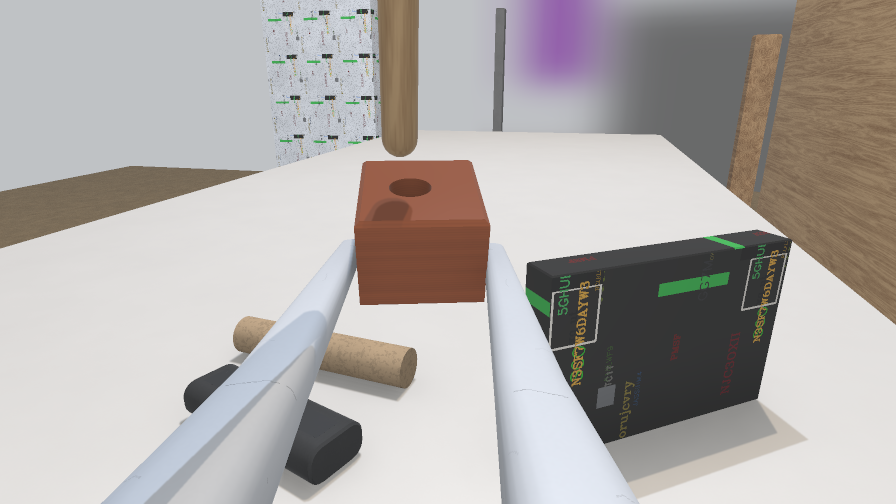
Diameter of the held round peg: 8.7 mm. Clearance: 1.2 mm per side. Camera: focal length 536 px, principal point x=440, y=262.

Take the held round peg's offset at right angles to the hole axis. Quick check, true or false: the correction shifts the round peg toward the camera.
False

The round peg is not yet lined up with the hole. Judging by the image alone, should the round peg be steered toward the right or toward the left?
Toward the right
